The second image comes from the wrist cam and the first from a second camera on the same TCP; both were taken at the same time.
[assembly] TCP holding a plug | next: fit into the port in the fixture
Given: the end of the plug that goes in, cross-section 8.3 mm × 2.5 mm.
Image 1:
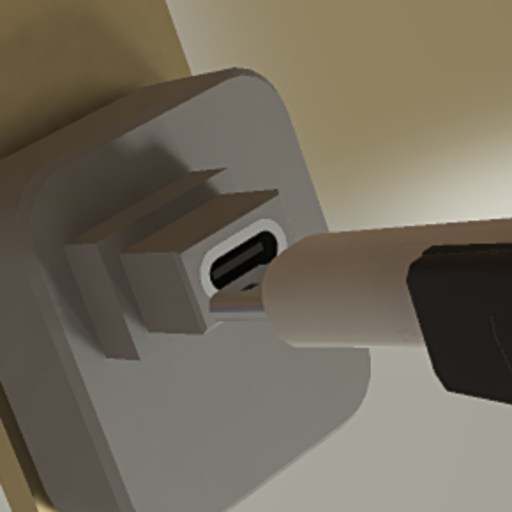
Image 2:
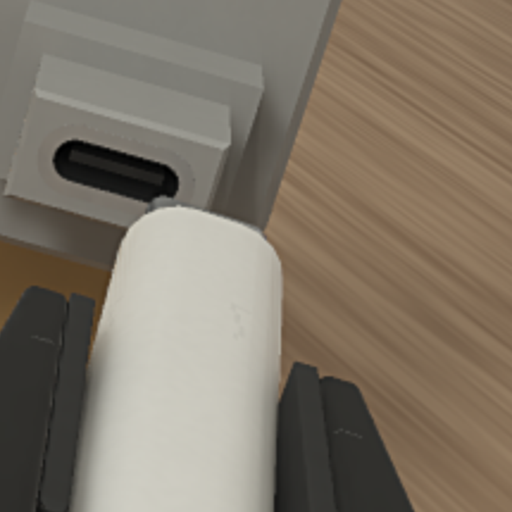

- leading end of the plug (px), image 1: (239, 292)
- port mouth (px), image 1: (244, 260)
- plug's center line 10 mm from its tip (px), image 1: (333, 289)
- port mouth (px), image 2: (116, 172)
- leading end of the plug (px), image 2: (206, 227)
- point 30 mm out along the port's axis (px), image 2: (90, 385)
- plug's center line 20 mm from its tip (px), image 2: (185, 367)
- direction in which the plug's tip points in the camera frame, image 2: [0.10, -0.24, 0.97]
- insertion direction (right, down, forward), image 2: [0.04, -0.26, 0.97]
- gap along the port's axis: 5 mm
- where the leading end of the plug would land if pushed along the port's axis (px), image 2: (206, 195)
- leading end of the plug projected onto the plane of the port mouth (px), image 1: (196, 292)
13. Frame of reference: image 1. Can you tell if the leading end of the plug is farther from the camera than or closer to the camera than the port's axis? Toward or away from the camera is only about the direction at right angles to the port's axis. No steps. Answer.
closer
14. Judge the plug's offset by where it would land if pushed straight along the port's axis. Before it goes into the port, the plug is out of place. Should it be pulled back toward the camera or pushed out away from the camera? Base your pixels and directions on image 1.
Pushed out
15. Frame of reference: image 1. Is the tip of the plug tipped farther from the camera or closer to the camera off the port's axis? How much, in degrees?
3.3° closer
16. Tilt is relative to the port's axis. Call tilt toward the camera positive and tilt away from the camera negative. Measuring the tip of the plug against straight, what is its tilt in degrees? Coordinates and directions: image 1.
+3.3°
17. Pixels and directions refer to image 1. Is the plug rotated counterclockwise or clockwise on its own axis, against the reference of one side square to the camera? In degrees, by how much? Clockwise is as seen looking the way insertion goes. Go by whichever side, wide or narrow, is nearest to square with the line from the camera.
22.5° counterclockwise
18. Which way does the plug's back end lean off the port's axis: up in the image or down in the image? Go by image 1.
up
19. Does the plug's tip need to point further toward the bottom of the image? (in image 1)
No
